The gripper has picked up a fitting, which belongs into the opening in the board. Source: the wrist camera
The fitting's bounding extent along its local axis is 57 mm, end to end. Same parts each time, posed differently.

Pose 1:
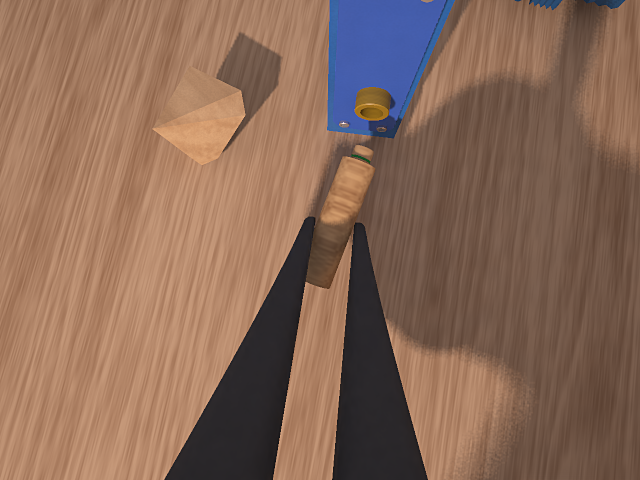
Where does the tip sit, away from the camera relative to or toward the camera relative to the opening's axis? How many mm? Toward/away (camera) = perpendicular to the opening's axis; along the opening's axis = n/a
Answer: away, 1.7 mm
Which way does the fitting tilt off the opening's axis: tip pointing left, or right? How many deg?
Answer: right, 15°
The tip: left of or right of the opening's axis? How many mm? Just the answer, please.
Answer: left, 1.1 mm
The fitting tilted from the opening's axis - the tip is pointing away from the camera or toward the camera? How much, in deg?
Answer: toward, 10°
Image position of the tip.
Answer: (364, 148)
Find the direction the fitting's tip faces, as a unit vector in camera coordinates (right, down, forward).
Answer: [0.36, -0.93, -0.06]

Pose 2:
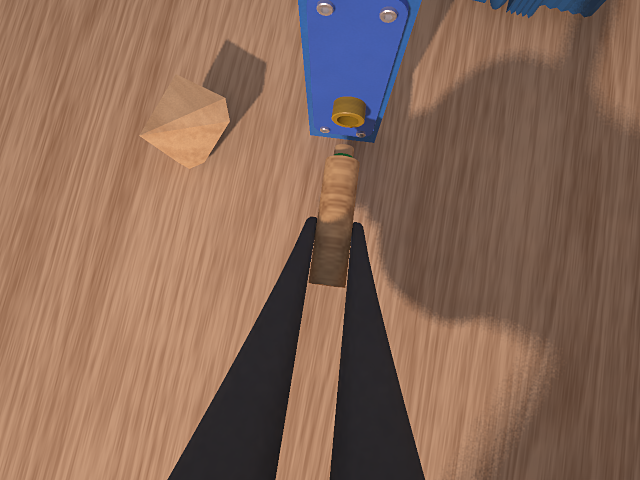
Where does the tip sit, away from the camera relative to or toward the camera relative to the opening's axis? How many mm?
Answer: 0.0 mm
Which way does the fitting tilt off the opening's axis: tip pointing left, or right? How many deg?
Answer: 0°
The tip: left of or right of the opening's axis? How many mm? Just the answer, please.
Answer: 0.0 mm
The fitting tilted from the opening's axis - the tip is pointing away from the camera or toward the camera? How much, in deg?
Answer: 0°
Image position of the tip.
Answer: (344, 147)
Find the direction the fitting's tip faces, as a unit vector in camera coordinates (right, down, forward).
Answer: [0.13, -0.98, 0.13]

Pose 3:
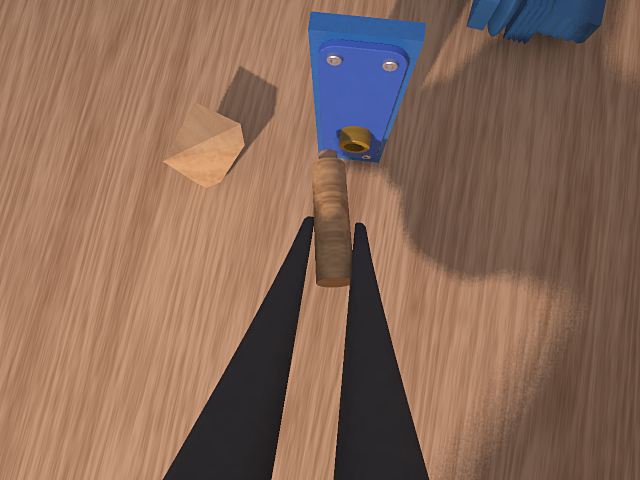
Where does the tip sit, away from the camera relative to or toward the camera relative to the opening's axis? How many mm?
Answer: toward, 7.7 mm
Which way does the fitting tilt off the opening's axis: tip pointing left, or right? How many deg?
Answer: left, 10°
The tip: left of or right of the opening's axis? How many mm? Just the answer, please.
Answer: left, 11.1 mm
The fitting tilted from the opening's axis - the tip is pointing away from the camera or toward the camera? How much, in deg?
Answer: away, 13°
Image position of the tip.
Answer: (327, 154)
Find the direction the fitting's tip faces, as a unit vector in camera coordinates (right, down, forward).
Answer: [-0.04, -0.93, 0.36]

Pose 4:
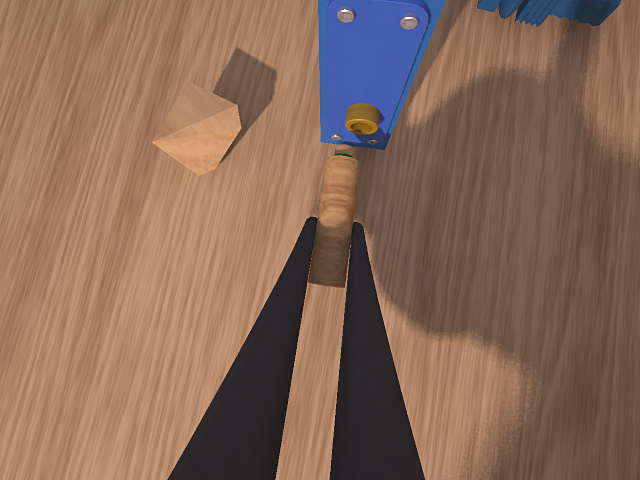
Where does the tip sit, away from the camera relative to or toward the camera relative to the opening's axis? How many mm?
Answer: away, 0.4 mm
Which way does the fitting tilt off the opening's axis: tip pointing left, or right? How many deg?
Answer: 0°
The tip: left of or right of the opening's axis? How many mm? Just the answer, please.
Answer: left, 5.7 mm
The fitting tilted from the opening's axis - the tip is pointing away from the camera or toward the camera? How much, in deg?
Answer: 0°
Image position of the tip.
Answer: (344, 148)
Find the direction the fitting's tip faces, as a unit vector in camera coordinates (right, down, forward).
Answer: [0.14, -0.98, 0.15]

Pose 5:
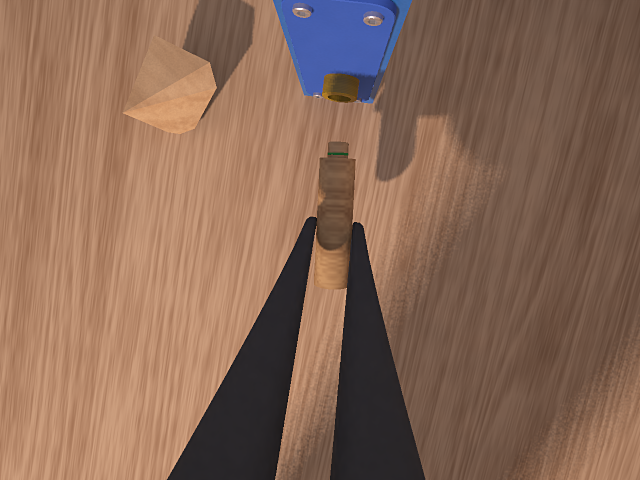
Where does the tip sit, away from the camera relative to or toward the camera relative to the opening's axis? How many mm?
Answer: toward, 2.3 mm
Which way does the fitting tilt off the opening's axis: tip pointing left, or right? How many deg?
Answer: left, 5°
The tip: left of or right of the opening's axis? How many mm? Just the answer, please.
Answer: right, 2.0 mm
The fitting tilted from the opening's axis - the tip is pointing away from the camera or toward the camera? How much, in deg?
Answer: toward, 2°
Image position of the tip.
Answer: (338, 142)
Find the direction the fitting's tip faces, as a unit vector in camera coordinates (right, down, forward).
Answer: [0.04, -0.99, -0.16]

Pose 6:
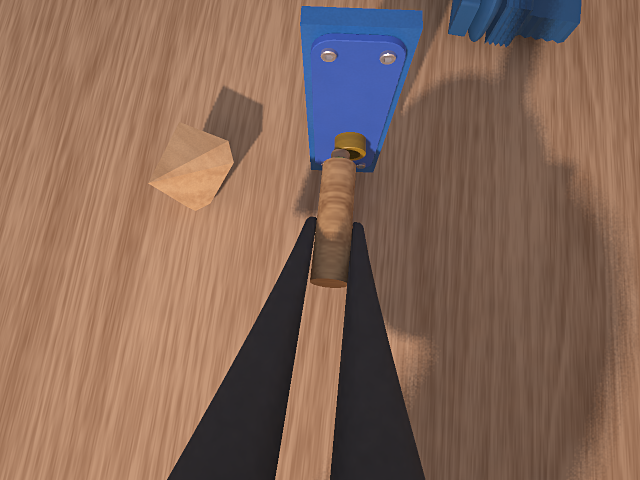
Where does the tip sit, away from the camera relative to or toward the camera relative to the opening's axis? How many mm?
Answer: toward, 2.2 mm
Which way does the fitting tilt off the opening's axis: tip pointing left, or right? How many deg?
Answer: right, 2°
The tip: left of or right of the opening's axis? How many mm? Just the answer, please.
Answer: left, 4.0 mm
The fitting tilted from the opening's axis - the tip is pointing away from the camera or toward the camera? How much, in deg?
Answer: away, 8°
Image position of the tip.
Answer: (340, 153)
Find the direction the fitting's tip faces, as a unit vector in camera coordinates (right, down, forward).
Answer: [0.09, -0.94, 0.33]

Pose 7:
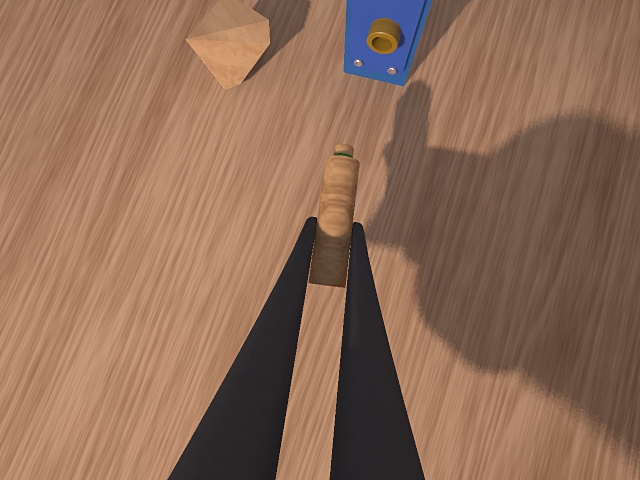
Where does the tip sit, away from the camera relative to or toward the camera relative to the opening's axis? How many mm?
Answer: toward, 2.3 mm
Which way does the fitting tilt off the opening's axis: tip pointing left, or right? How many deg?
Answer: left, 8°
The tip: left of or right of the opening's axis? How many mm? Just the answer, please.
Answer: left, 3.5 mm
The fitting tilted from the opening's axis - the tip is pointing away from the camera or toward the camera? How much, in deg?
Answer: toward, 1°
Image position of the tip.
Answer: (344, 147)
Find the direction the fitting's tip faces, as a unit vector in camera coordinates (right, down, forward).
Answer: [0.13, -0.98, 0.13]

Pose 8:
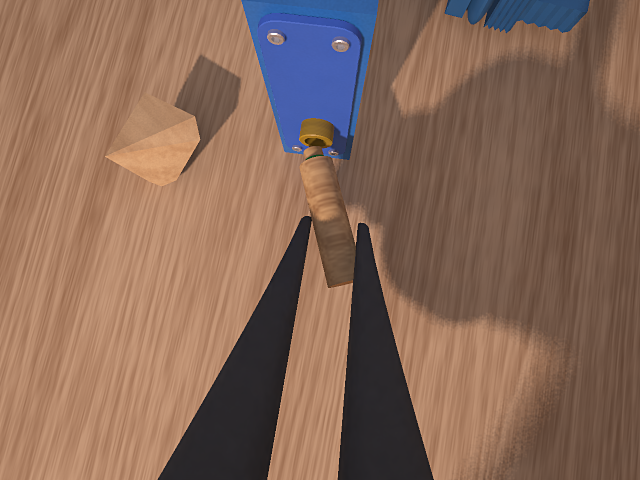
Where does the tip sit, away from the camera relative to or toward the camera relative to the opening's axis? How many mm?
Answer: away, 3.7 mm
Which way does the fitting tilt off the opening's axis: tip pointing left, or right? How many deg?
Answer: left, 21°
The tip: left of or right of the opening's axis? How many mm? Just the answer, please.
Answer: left, 0.8 mm
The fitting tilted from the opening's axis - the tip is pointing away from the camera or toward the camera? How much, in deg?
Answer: away, 6°
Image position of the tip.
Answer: (312, 150)
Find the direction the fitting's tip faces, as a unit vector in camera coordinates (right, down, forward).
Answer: [-0.23, -0.95, 0.20]
